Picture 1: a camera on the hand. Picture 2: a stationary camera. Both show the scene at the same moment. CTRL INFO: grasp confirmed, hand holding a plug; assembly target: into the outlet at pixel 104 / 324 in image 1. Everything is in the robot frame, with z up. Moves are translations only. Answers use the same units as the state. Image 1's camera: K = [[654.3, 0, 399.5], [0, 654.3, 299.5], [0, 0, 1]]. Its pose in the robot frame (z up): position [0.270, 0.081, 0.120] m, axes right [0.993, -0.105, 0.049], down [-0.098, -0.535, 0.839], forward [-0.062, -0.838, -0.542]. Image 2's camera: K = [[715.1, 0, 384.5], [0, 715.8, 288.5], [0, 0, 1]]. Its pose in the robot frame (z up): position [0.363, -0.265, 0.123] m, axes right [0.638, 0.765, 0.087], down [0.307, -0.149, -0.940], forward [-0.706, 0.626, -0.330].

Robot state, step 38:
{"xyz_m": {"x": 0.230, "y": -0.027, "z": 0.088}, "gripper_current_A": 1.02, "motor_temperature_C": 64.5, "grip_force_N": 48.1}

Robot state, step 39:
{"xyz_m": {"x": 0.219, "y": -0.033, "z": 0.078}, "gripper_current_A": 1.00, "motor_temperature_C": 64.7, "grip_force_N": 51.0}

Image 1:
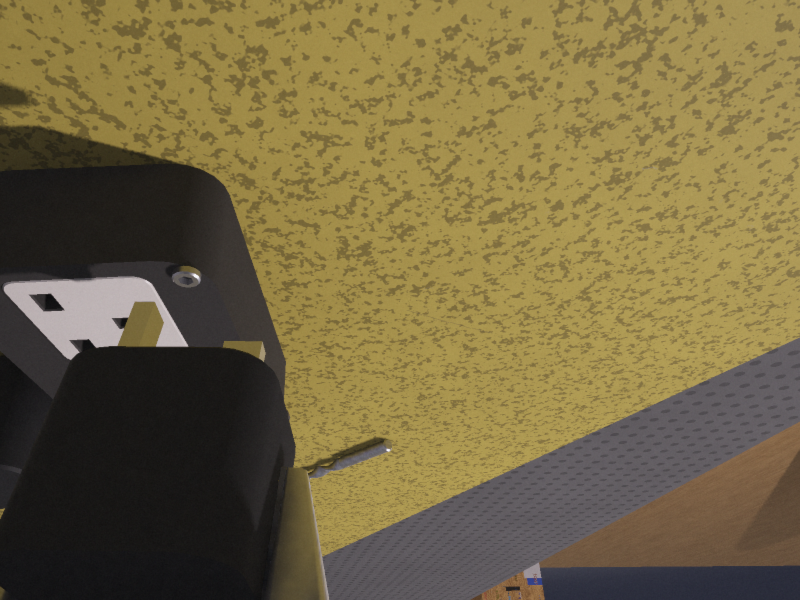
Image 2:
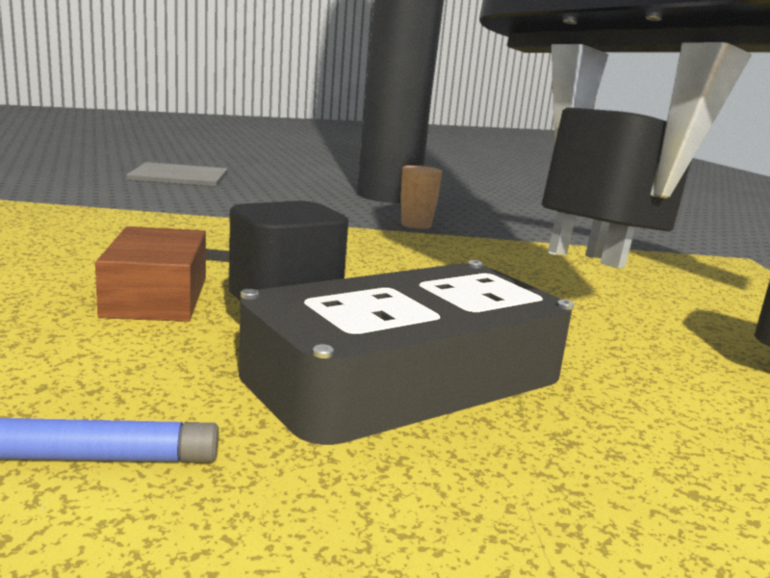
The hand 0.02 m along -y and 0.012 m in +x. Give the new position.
{"x": 0.231, "y": -0.053, "z": 0.078}
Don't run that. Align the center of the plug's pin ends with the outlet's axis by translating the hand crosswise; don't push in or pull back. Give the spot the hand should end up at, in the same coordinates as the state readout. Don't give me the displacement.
{"x": 0.182, "y": -0.052, "z": 0.078}
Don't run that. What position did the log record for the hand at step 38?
{"x": 0.230, "y": -0.027, "z": 0.088}
